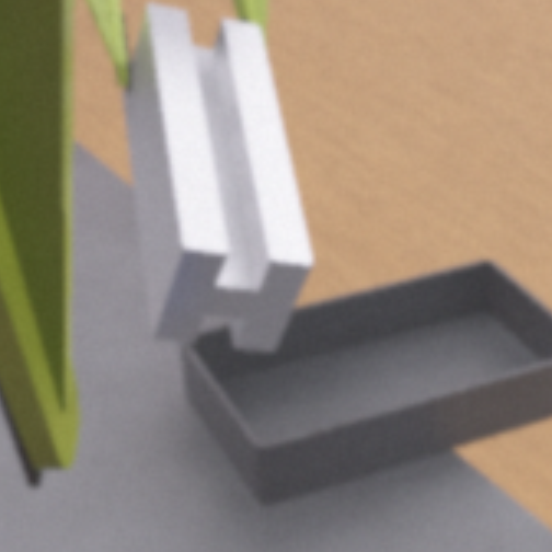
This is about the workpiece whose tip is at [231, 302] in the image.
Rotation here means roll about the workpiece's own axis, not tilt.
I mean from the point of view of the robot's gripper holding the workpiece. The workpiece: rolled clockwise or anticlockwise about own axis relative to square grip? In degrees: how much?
Anticlockwise, 12°
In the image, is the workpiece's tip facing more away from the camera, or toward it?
Toward
